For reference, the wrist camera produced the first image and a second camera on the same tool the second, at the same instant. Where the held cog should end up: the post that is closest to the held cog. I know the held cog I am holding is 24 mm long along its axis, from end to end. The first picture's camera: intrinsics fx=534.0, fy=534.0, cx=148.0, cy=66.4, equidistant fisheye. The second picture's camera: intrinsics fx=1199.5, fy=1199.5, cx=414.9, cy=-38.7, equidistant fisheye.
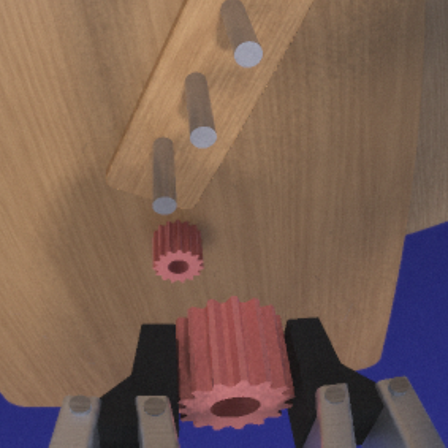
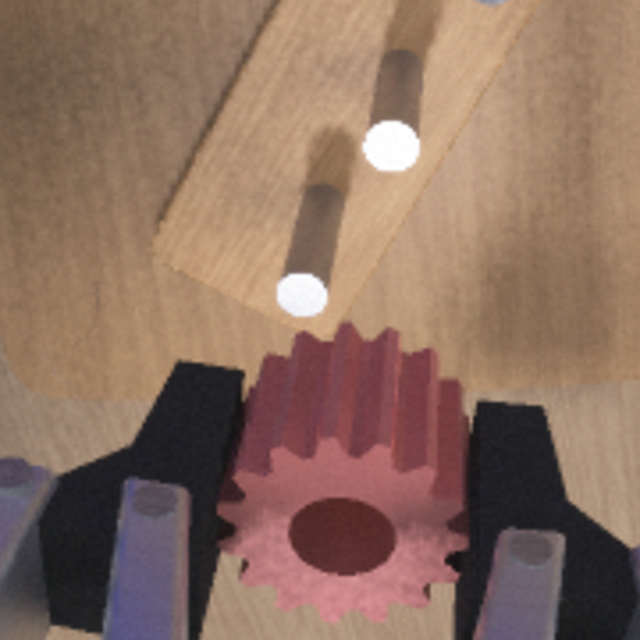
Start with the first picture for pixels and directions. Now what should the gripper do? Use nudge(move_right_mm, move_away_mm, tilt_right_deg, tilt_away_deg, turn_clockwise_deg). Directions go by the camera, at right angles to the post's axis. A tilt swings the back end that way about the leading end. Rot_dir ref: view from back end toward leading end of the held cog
nudge(-0.1, -0.1, 0, -1, 0)
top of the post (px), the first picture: (203, 137)
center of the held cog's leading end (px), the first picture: (227, 327)
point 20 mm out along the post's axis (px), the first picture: (207, 170)
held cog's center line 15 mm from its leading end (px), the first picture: (232, 377)
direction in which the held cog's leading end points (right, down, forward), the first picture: [0.01, -0.47, 0.88]
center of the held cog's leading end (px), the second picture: (356, 415)
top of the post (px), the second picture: (391, 146)
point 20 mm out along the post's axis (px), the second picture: (385, 192)
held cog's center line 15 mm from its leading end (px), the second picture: (347, 489)
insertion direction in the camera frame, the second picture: [0.03, -0.25, 0.97]
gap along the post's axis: 86.1 mm
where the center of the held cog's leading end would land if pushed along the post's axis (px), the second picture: (391, 146)
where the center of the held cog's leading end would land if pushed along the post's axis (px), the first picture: (203, 137)
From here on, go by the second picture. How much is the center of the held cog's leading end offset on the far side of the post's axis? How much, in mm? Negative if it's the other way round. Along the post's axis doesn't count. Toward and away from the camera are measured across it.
-0.1
